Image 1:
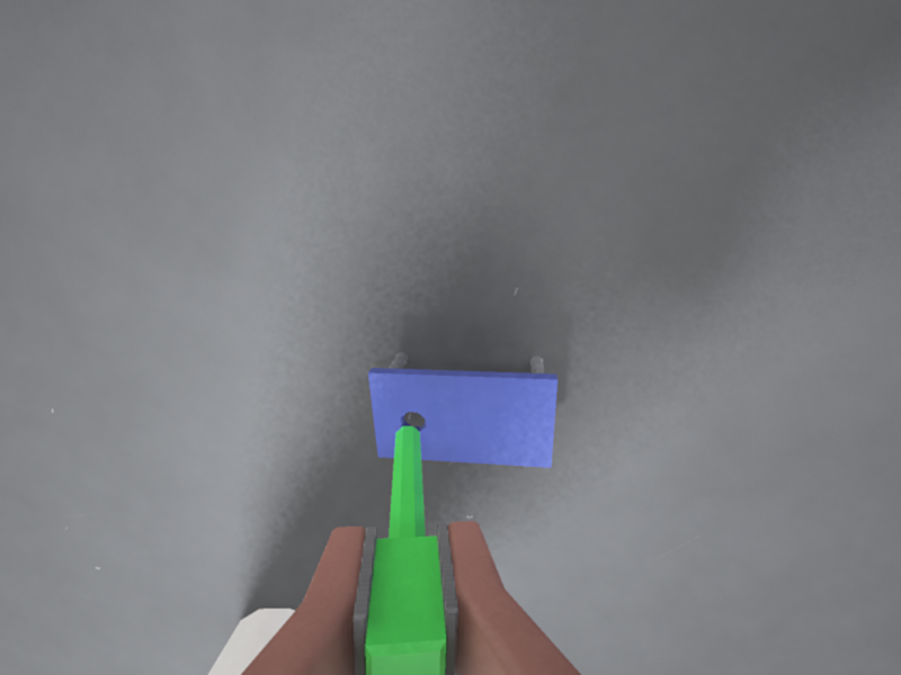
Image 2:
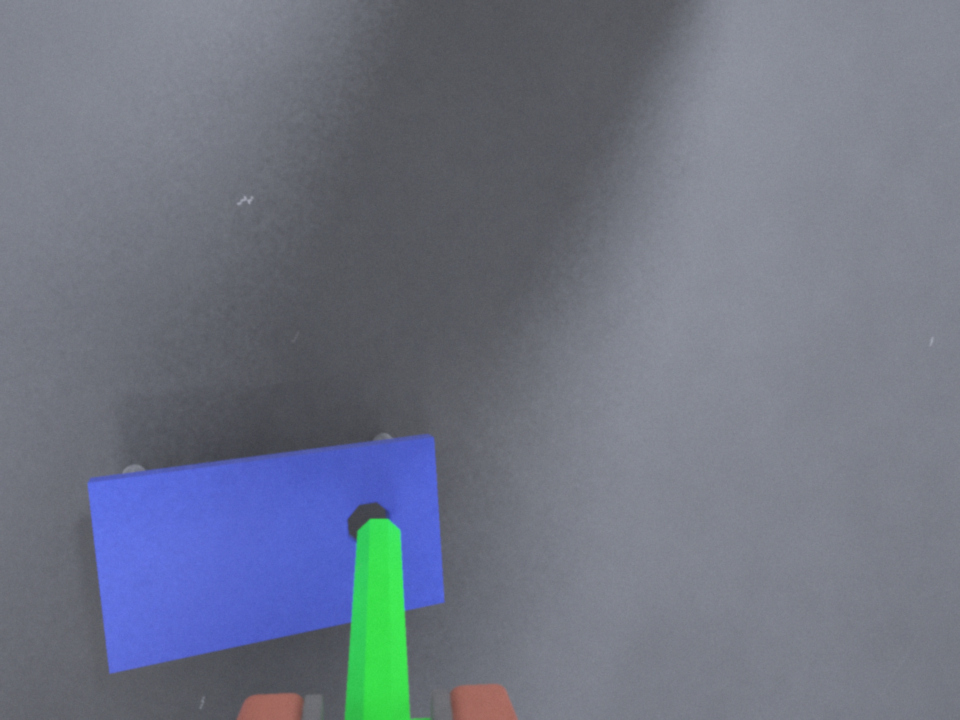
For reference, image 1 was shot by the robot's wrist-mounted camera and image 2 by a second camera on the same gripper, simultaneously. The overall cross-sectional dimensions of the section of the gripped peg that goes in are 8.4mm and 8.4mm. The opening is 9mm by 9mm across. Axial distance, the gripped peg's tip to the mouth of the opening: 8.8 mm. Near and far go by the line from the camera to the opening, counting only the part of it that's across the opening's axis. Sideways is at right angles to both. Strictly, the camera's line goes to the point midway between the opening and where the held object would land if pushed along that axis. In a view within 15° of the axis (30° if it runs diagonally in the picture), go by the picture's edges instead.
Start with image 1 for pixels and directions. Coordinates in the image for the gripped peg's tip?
[407, 436]

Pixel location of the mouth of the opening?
[413, 422]

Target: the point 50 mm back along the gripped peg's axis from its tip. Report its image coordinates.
[407, 534]

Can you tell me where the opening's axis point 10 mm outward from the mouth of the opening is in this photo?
[406, 438]

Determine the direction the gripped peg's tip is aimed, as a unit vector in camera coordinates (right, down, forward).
[-0.11, -0.24, 0.96]

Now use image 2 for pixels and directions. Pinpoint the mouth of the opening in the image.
[369, 524]

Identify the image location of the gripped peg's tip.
[378, 537]

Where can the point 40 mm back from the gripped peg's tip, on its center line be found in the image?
[377, 666]

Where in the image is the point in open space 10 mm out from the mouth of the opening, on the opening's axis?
[380, 539]

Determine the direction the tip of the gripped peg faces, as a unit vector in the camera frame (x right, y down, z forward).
[-0.11, -0.24, 0.96]

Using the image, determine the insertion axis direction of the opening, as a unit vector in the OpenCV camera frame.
[-0.35, -0.08, 0.93]

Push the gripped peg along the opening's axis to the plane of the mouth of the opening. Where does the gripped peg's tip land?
[369, 524]

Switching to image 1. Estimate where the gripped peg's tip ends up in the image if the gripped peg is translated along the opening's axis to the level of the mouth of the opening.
[413, 422]

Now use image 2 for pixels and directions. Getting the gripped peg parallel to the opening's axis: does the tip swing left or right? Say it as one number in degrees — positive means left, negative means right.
+13

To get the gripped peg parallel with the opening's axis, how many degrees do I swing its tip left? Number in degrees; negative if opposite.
+13

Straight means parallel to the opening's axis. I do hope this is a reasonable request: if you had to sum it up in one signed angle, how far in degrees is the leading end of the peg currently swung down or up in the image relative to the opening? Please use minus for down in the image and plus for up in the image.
+9°

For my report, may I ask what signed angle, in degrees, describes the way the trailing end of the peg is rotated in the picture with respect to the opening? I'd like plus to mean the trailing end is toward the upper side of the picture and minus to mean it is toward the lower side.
-9°

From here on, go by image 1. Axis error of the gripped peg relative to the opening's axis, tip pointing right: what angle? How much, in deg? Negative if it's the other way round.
-10

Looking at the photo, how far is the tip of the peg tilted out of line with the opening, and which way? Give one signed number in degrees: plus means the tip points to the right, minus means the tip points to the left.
-10°
